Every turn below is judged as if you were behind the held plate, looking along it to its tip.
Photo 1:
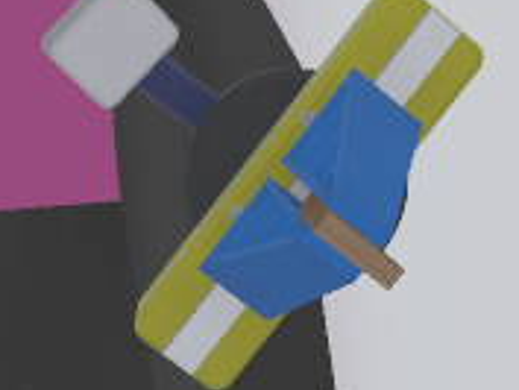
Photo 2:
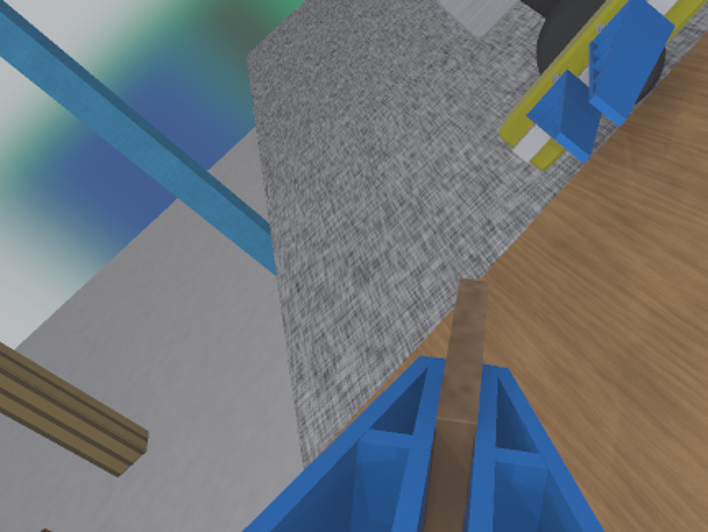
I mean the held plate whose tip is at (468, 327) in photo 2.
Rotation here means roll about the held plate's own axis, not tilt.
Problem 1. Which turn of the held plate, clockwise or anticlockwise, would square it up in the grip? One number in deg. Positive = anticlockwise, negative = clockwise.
0
